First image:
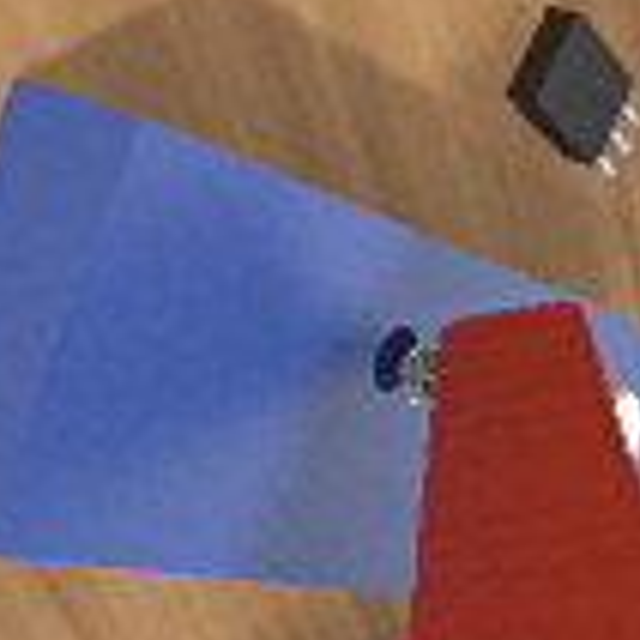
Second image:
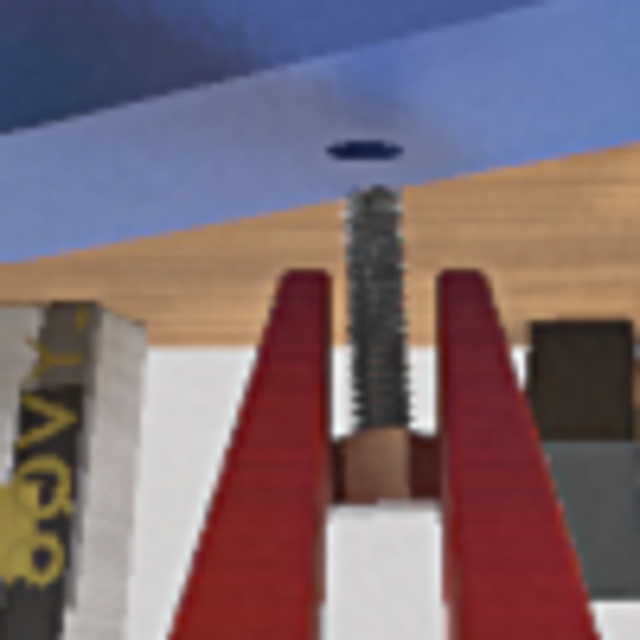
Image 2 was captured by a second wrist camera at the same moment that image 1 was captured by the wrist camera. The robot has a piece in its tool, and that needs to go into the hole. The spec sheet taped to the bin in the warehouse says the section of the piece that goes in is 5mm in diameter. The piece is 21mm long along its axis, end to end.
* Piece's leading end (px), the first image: [416, 371]
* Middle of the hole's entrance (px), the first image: [395, 358]
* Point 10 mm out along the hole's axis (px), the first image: [484, 394]
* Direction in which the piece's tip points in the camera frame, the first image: [-0.75, -0.17, 0.64]
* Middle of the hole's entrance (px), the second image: [364, 151]
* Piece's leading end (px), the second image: [372, 193]
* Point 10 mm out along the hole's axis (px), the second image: [363, 291]
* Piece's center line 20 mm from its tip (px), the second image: [385, 498]
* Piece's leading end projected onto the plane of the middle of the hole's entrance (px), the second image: [372, 148]
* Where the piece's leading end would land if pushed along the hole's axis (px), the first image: [387, 360]

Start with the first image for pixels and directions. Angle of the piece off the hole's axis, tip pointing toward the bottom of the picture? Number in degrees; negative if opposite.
+3

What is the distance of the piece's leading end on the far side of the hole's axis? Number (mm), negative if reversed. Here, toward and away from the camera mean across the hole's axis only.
-1

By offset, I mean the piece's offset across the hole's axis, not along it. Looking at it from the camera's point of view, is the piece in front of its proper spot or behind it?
front

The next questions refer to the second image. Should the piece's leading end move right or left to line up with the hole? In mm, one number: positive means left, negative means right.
+1
